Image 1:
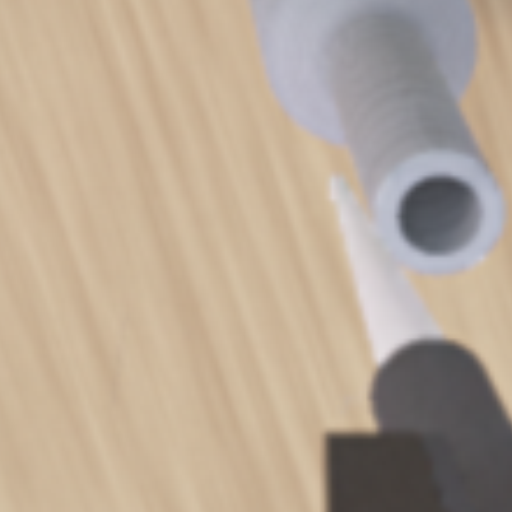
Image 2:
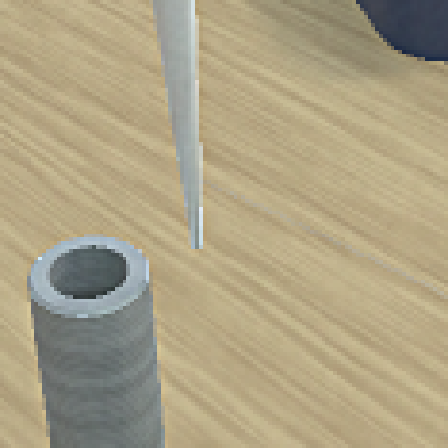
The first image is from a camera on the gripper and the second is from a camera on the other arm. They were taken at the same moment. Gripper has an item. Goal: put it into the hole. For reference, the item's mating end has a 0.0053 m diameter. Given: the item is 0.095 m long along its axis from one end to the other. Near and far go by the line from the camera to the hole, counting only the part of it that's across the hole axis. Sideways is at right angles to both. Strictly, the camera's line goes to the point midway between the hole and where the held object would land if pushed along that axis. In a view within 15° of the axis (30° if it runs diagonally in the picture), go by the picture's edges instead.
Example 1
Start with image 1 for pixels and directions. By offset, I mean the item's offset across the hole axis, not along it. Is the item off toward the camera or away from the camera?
toward the camera
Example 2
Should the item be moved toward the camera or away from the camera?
away from the camera
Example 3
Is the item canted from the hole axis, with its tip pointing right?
no
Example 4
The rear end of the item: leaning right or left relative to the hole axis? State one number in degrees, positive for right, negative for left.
2
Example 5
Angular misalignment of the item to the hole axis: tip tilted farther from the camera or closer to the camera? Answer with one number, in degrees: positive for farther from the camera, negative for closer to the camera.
1
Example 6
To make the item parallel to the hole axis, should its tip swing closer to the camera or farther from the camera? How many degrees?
closer, 1°
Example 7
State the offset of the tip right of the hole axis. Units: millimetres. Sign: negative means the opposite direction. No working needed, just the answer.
-7.0
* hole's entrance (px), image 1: (440, 215)
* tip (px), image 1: (336, 180)
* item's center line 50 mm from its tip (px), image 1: (443, 425)
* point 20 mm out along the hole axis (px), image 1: (476, 305)
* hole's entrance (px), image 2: (88, 271)
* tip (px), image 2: (197, 245)
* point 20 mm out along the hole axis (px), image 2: (66, 78)
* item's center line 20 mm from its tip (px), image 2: (178, 52)
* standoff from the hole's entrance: 2.6 mm
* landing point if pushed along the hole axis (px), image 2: (198, 268)
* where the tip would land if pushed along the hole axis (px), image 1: (333, 170)
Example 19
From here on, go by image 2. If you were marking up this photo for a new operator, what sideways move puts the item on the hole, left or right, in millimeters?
Left, 9.7 mm
